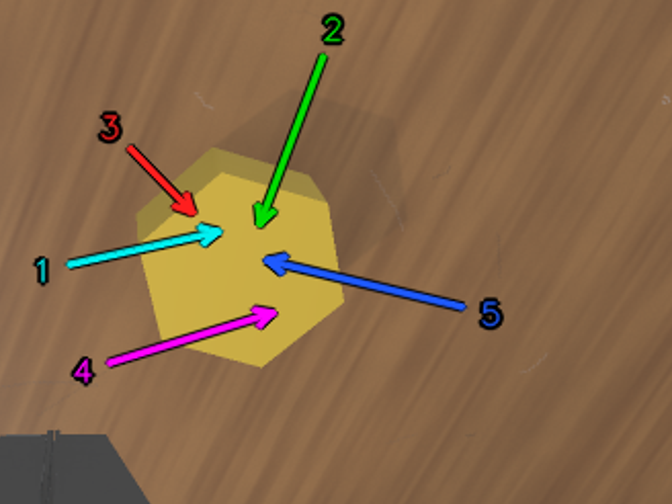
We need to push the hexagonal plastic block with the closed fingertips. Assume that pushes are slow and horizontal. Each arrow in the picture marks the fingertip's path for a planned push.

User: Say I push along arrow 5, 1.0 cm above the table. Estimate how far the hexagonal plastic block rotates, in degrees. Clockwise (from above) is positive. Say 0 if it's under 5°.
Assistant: 0
